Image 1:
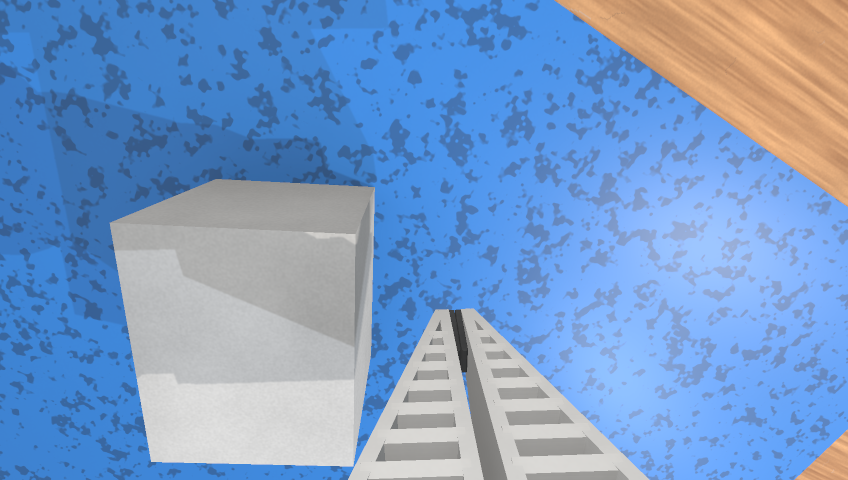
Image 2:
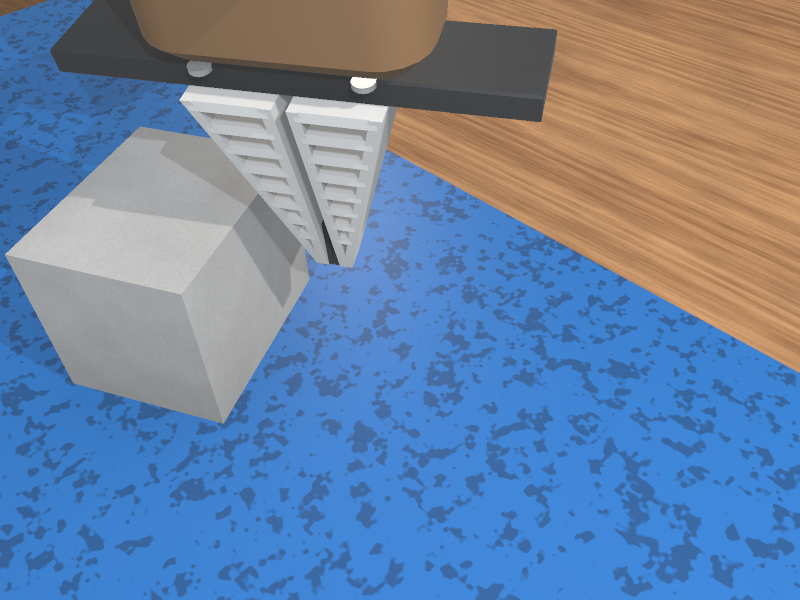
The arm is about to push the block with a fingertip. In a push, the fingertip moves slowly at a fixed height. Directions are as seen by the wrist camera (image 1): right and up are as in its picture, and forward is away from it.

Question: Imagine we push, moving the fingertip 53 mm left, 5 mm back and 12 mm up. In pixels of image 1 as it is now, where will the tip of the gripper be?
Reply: [243, 276]

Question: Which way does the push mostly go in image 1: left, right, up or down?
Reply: left

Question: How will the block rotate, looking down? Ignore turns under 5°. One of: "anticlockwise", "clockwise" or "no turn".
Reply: anticlockwise

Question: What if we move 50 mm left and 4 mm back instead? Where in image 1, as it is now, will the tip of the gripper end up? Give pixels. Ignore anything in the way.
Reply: [256, 323]

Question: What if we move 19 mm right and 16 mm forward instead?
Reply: [514, 310]
